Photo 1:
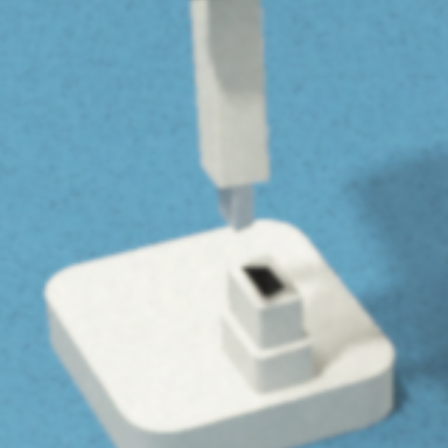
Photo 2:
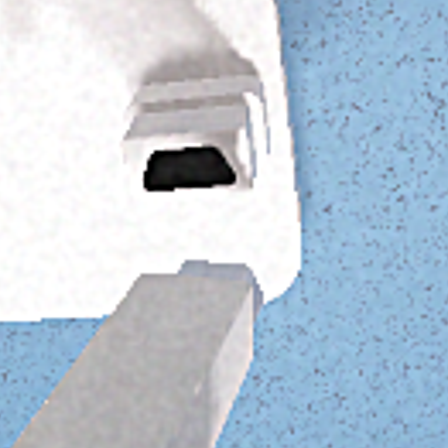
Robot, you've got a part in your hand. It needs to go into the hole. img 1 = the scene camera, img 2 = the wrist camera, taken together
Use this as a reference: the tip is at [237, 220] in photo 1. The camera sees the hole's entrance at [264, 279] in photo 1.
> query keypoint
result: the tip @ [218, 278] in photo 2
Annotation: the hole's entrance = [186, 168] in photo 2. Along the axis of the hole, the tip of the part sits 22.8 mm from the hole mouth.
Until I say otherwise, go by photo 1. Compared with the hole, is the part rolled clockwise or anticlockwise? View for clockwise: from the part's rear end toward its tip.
Clockwise
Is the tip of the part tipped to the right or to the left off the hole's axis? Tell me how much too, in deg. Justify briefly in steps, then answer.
Tip at [237, 220]
50 mm back along its center line: [226, 14]
If it were straight, that would be at [231, 29]
The difference has a component of 4.8 px to the left
At about 4.46 px/mm, that's 4.8 / 4.46 = 1.1 mm
Its rear end leans asin(1.1 / 50) = 1° that way, so its tip points to the right
So: Right, 1°
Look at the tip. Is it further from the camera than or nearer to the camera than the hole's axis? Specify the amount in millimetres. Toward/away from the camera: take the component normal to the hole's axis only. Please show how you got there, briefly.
Photo 1: tip at [237, 220], hole at [264, 279]
Photo 2: tip at [218, 278], hole at [186, 168]
Let g be the gap along the axis, d the offset away from photo 1's camera, and s the offset to the right in photo 1
s ≈ -6.0 mm
In photo 1 it looks 13.8 mm out along the axis: 0.83 g + 0.56 d = 13.8
In photo 2 it looks 9.3 mm across the axis (right is positive): -1.0 d - 0.04 s = 9.3
Solving: g = 22.7 mm, d = -9.1 mm
So: Nearer, 9.1 mm
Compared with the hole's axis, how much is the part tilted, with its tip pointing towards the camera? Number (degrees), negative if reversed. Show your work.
Tip at [237, 220]
50 mm back along its center line: [226, 14]
If it were straight, that would be at [231, 29]
The difference has a component of 17.8 px further from the camera
At about 2.2 px/mm, that's 17.8 / 2.2 = 8.1 mm
Its rear end leans asin(8.1 / 50) = 9° that way, so its tip points nearer to the camera
So: 9
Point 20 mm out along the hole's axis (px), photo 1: [262, 209]
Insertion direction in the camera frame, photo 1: [0.00, 0.72, 0.69]
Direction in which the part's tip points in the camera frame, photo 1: [0.03, 0.82, 0.57]
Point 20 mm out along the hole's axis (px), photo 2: [170, 217]
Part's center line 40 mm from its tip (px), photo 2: [130, 431]
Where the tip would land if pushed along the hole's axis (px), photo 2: [230, 215]
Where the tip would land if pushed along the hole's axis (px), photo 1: [240, 301]
